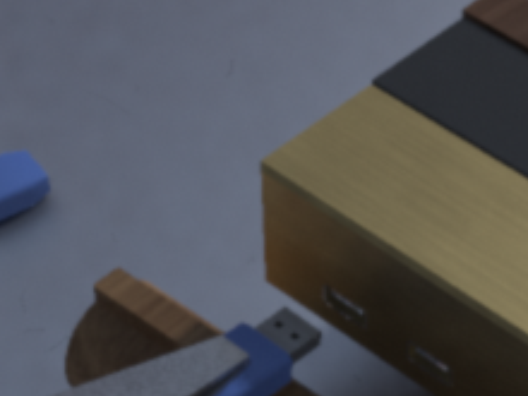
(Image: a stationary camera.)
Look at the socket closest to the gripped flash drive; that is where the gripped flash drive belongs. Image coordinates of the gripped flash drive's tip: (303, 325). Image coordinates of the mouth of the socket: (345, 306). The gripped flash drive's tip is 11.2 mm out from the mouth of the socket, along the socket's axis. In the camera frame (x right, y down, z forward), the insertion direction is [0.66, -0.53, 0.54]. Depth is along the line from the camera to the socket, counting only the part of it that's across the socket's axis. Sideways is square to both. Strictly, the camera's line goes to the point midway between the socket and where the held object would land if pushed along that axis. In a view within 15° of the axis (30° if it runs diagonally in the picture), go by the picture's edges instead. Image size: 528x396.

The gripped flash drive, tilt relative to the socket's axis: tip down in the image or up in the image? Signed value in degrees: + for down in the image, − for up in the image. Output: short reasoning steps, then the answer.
Tip at (303, 325)
10 mm back along its center line: (273, 346)
If it were straight, that would be at (273, 347)
The difference has a component of 1.3 px up in the image
At about 4.3 px/mm, that's 1.3 / 4.3 = 0.3 mm
Its back end leans asin(0.3 / 10) = 2° that way, so its tip points down in the image
Final answer: 2
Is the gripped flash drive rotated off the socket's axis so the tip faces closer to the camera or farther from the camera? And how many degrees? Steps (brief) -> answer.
Tip at (303, 325)
10 mm back along its center line: (273, 346)
If it were straight, that would be at (273, 347)
The difference has a component of 0.8 px closer to the camera
At about 2.03 px/mm, that's 0.8 / 2.03 = 0.4 mm
Its back end leans asin(0.4 / 10) = 2° that way, so its tip points farther from the camera
Final answer: Farther, 2°
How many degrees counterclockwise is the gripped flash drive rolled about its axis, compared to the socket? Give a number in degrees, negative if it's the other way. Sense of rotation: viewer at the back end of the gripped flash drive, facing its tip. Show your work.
Across its tip, its midline runs from (285, 312) to (321, 338)
Matched to the socket, that would run from (285, 312) to (321, 337)
So it's rolled about 1° clockwise
Final answer: -1
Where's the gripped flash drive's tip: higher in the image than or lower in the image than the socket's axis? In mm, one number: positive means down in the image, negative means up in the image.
-2.6
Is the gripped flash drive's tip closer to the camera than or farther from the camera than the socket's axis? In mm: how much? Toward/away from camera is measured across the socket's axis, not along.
Farther, 1.4 mm
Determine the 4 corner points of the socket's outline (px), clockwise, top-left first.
(325, 286), (364, 312), (364, 327), (325, 301)
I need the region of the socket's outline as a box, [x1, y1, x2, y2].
[325, 286, 364, 327]
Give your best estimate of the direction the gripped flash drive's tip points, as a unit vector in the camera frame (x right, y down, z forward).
[0.66, -0.49, 0.57]
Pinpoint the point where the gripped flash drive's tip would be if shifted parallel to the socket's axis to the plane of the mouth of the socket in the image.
(336, 300)
